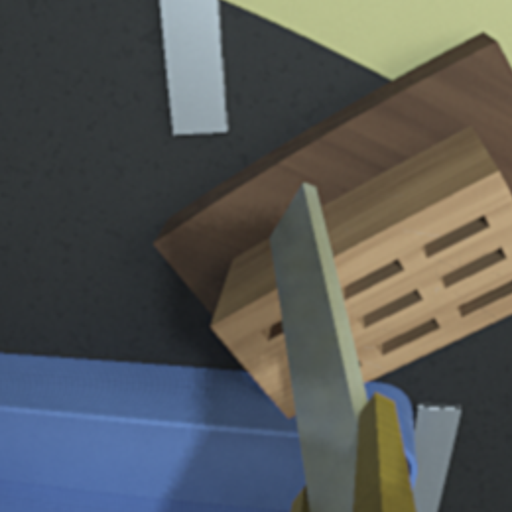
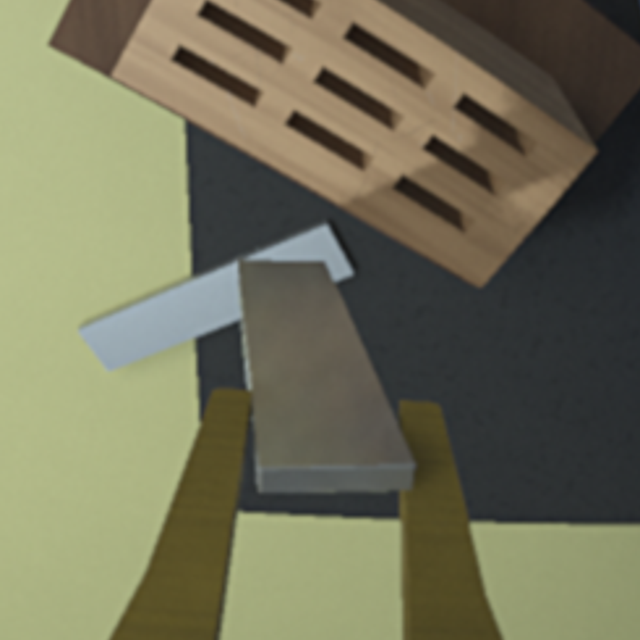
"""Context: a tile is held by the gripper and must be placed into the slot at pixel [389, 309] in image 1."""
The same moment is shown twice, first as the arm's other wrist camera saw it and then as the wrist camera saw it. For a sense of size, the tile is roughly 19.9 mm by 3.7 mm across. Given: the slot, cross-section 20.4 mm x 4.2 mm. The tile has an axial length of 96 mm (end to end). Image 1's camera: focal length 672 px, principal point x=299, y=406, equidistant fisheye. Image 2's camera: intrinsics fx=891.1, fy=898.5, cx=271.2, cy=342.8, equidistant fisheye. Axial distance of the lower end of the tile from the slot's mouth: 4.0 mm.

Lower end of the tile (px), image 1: x=291, y=212
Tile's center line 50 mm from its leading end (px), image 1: x=318, y=349
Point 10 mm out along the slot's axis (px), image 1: x=391, y=327
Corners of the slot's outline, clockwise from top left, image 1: x=356, y=318, x=416, y=288, x=423, y=299, x=363, y=329
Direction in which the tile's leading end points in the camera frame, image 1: [-0.12, -0.79, 0.60]
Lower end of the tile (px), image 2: x=280, y=267
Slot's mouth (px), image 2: x=359, y=99
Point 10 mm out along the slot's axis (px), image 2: x=359, y=117
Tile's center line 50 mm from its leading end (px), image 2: x=302, y=348
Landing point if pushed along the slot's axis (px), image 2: x=281, y=258
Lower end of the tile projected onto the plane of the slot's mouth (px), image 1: x=293, y=207

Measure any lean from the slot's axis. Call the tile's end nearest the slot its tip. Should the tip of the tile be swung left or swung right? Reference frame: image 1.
It should be swung right.

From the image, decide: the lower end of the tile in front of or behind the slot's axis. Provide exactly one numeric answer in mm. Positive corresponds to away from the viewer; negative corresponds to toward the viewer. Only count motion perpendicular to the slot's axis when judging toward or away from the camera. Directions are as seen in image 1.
-31.7

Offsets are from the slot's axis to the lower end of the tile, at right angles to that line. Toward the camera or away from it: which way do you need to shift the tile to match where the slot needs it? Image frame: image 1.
Away

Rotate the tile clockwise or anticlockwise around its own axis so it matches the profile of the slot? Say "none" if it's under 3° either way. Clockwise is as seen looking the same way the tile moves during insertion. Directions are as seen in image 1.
Clockwise

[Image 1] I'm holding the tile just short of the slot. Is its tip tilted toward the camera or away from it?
Toward the camera.

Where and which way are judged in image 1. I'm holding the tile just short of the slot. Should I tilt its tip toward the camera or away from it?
Away from the camera.
